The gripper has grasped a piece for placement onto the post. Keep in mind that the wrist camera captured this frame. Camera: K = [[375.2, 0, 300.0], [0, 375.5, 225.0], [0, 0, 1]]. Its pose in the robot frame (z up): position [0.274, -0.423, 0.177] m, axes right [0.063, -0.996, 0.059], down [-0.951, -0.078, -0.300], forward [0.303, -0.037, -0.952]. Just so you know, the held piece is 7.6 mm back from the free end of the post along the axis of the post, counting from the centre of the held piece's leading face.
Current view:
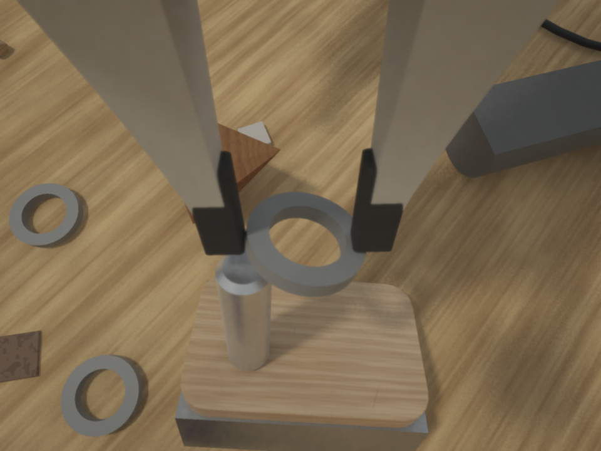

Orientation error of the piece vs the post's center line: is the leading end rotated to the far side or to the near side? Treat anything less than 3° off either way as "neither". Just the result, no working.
neither
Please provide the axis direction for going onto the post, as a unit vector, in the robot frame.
[-0.40, 0.00, -0.91]
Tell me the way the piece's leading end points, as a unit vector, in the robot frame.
[-0.43, 0.15, -0.89]
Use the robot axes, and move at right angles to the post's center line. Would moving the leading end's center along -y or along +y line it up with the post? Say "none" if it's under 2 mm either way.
+y
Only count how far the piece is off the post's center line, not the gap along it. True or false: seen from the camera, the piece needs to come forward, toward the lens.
True
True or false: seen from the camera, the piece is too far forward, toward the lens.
False
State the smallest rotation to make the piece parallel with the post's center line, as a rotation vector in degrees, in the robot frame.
[-8, -2, 3]
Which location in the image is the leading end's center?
[303, 246]
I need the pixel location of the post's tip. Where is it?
[243, 266]
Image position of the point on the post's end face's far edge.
[245, 249]
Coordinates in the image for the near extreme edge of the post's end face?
[242, 284]
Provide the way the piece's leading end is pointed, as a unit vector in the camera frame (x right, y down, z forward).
[-0.22, 0.66, 0.71]
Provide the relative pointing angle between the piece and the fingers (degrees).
14
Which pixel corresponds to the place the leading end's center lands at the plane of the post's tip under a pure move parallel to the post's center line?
[301, 263]
